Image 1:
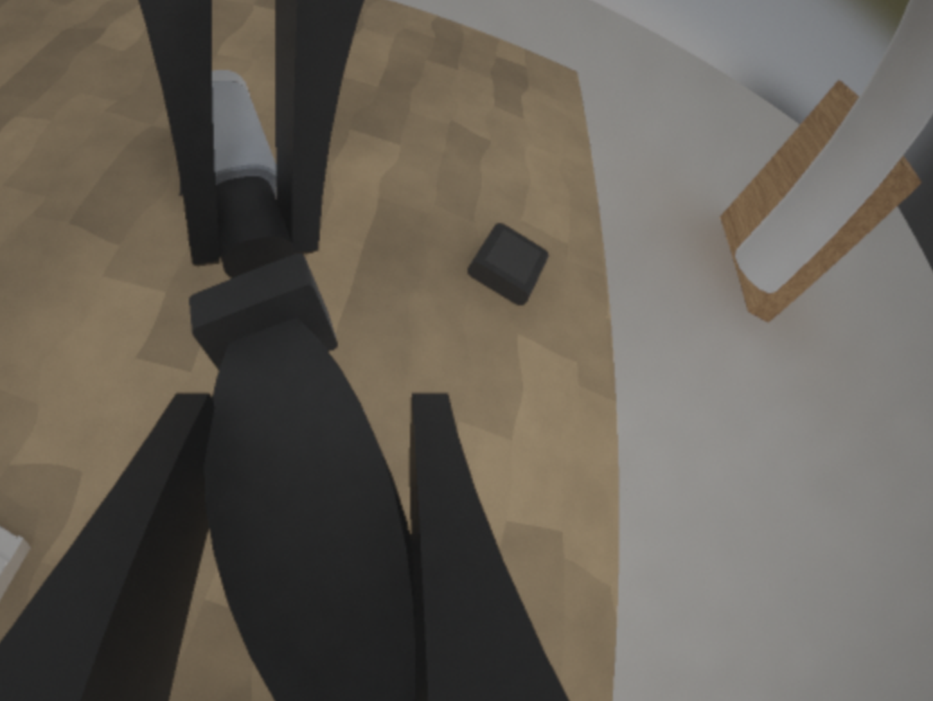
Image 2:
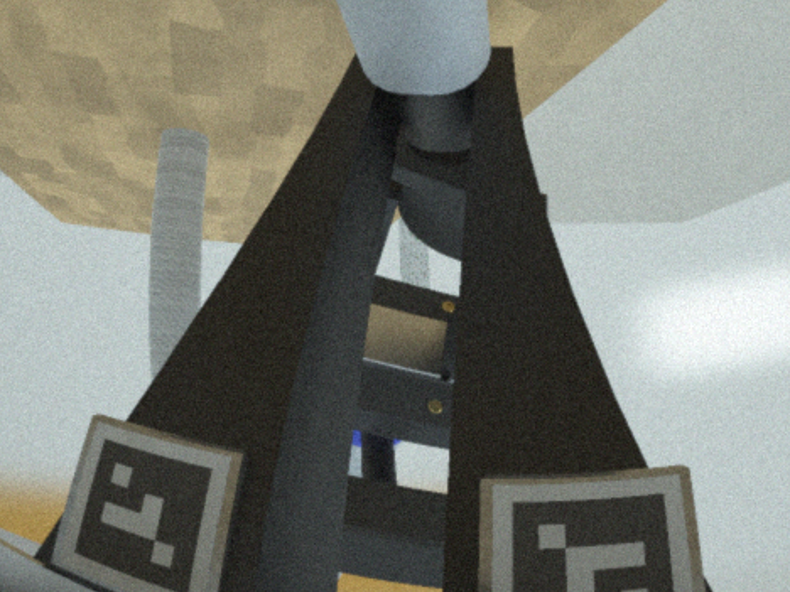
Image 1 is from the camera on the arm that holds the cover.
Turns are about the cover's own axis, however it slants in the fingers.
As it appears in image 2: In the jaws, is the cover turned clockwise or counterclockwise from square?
clockwise
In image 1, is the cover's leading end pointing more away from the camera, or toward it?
away
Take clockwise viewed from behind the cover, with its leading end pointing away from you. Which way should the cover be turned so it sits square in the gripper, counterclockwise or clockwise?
clockwise
